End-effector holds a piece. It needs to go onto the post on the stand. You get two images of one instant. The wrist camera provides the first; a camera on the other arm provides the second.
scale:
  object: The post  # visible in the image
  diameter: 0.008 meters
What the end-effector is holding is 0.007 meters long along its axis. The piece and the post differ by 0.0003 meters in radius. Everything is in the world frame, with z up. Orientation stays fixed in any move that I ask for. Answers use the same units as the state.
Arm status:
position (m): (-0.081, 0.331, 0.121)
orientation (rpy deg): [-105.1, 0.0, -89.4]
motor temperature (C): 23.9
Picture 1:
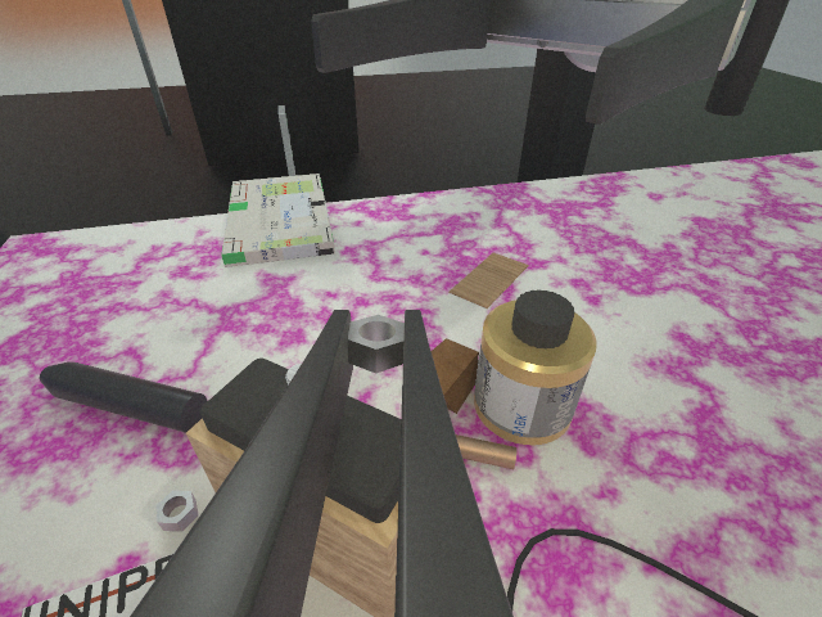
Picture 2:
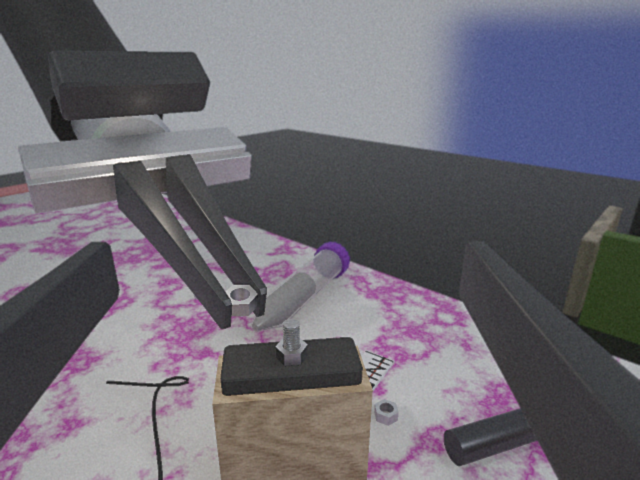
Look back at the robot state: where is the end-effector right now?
(-0.081, 0.331, 0.121)

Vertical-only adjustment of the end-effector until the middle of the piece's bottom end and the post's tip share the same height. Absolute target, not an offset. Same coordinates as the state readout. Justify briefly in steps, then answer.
Now at (-0.081, 0.331, 0.121)
Move by (0.000, 0.000, -0.013)
x: -0.081 + 0.000 = -0.081
y: 0.331 + 0.000 = 0.331
z: 0.121 - 0.013 = 0.108
Answer: (-0.081, 0.331, 0.108)

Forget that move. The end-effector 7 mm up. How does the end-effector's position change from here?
(0.000, 0.000, 0.007)
